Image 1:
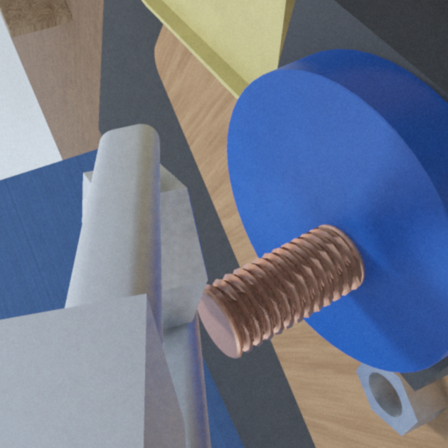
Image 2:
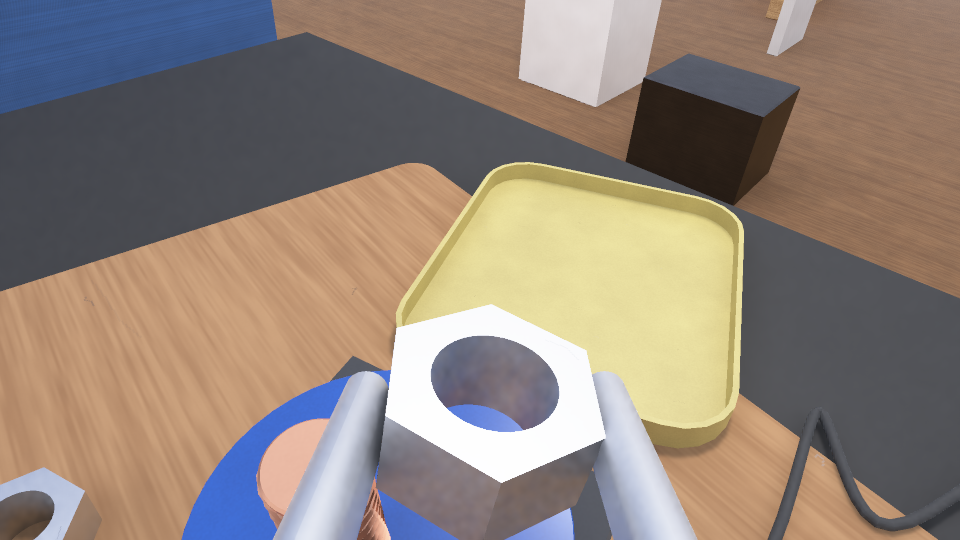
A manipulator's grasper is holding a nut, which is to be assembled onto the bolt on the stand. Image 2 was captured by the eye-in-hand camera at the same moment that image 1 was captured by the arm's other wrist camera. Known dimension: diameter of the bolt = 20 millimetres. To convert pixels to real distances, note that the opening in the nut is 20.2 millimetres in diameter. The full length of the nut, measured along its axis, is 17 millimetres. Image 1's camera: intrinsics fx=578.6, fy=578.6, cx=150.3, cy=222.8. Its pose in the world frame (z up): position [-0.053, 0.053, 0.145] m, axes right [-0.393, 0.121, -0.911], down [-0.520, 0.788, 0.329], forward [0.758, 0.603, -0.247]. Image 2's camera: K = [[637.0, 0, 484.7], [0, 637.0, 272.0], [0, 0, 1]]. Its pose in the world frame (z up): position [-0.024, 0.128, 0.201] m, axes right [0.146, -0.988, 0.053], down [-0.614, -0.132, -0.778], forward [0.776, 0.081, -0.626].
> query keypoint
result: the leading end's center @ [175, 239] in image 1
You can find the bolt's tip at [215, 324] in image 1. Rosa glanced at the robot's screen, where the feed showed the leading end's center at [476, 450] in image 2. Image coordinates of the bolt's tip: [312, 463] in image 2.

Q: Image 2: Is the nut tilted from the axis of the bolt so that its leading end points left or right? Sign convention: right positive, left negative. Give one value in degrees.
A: -12
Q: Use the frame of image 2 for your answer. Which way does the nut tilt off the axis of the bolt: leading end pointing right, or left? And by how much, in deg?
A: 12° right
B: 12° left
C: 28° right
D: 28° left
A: B
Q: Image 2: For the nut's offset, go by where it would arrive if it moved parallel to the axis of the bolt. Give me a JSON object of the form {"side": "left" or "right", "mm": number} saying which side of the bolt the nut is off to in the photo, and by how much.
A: {"side": "right", "mm": 28}
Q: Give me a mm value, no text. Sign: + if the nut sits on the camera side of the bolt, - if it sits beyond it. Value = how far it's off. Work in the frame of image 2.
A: 8
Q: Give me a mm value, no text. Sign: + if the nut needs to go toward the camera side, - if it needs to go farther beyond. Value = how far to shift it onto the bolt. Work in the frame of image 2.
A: -8
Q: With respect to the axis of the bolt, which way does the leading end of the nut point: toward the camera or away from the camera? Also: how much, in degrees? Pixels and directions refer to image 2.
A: Toward, 5°
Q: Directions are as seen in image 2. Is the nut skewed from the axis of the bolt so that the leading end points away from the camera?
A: No
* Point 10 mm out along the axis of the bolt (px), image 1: [182, 343]
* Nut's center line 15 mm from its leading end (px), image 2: [493, 388]
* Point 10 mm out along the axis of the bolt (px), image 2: [301, 432]
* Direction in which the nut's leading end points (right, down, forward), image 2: [-0.18, 0.80, 0.58]
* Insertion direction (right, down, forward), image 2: [0.00, 0.72, 0.70]
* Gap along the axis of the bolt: 5 mm
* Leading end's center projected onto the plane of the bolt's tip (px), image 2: [476, 466]
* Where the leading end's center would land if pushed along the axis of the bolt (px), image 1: [195, 229]
